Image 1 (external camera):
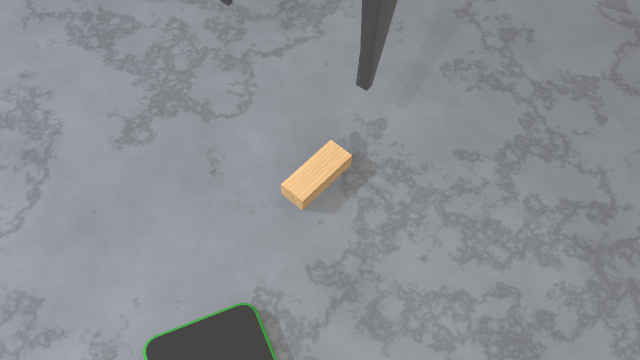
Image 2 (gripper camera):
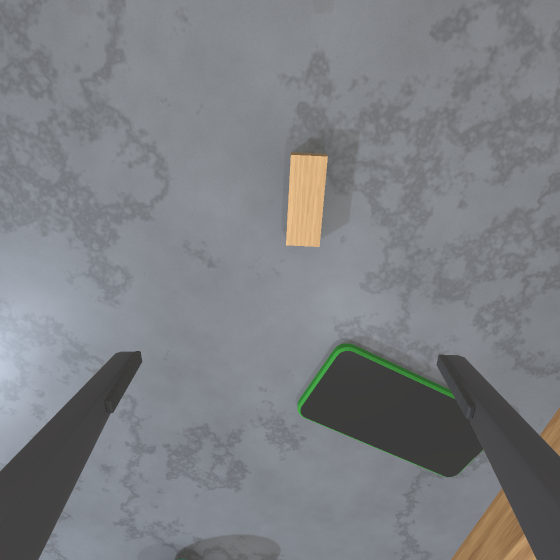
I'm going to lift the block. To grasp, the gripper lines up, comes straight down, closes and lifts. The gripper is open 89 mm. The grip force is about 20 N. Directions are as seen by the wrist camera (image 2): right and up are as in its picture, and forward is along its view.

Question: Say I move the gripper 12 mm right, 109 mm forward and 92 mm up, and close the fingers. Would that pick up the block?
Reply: Yes.
